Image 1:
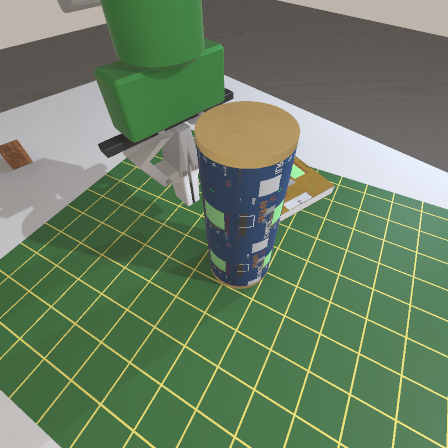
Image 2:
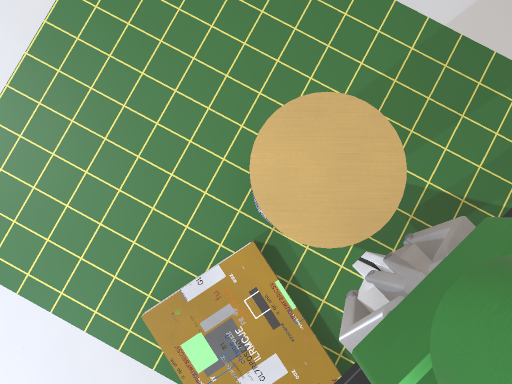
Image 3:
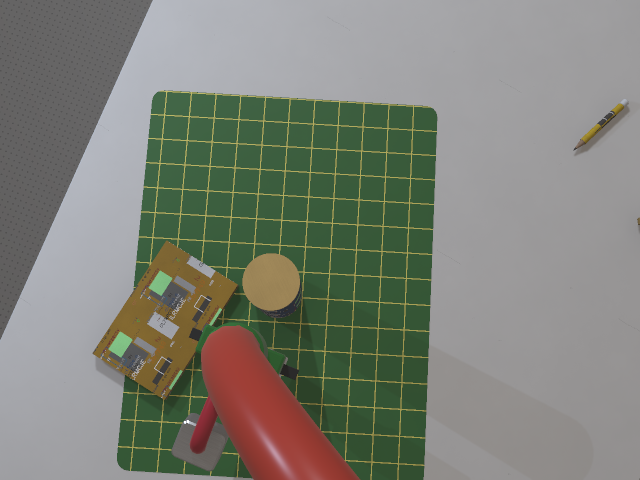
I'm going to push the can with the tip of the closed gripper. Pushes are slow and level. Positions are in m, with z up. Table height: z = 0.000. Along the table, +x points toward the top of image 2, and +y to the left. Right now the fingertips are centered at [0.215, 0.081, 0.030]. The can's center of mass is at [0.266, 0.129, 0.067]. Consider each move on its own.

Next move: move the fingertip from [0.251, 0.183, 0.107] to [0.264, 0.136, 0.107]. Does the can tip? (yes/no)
yes

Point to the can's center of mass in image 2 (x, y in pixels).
[301, 184]

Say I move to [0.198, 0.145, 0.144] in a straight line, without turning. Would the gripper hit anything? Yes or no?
No

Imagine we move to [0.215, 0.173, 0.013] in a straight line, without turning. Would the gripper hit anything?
Yes
